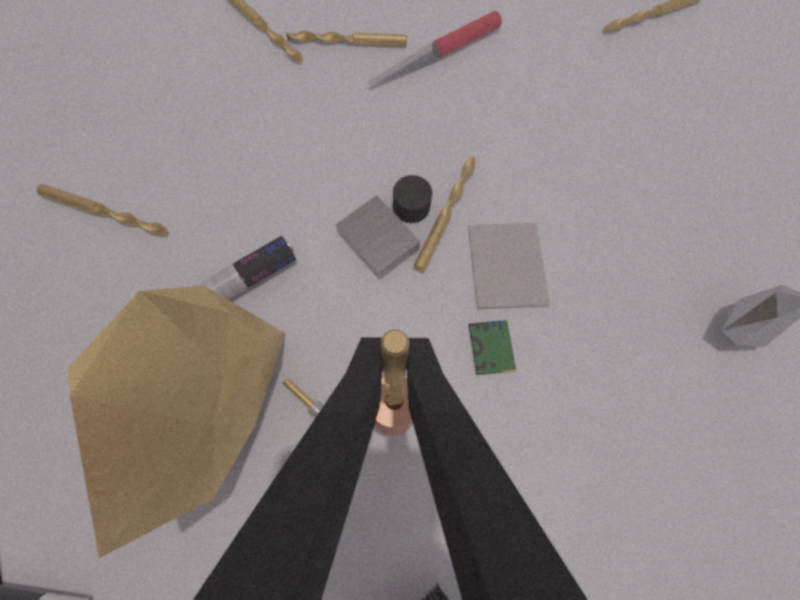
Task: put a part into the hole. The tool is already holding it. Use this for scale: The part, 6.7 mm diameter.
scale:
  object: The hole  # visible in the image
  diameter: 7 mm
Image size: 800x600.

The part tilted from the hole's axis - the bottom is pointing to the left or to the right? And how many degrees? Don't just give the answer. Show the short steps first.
Bottom at (394, 400)
50 mm back along its center line: (394, 366)
If it were straight, that would be at (396, 376)
The difference has a component of 1.7 px to the left
At about 3.53 px/mm, that's 1.7 / 3.53 = 0.5 mm
Its top leans asin(0.5 / 50) = 1° that way, so its bottom points to the right
Final answer: 1 deg right
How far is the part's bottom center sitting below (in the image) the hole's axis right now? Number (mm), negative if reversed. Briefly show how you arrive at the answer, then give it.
Bottom at (394, 400), hole at (394, 400)
Gap along the axis ≈ 1.3 mm
Pushed straight in, it lands at (394, 400)
Its miss has a component of 0.1 px toward the top of the picture
Scale that way ≈ 2.65 px/mm
Offset = 0.1 / 2.65 = 0.0 mm
Final answer: 0.0
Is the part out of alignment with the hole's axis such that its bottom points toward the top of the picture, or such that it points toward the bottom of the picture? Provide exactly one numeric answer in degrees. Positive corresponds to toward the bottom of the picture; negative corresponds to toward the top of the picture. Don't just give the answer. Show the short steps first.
Bottom at (394, 400)
50 mm back along its center line: (394, 366)
If it were straight, that would be at (396, 376)
The difference has a component of 9.1 px toward the top of the picture
At about 3.51 px/mm, that's 9.1 / 3.51 = 2.6 mm
Its top leans asin(2.6 / 50) = 3° that way, so its bottom points toward the bottom of the picture
Final answer: 3
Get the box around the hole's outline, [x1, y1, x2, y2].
[385, 391, 403, 409]
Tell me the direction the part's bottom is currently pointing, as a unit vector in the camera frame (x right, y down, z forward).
[-0.01, 0.38, 0.92]
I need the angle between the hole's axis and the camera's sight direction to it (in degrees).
8
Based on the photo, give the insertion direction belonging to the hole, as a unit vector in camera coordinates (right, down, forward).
[-0.02, 0.33, 0.94]
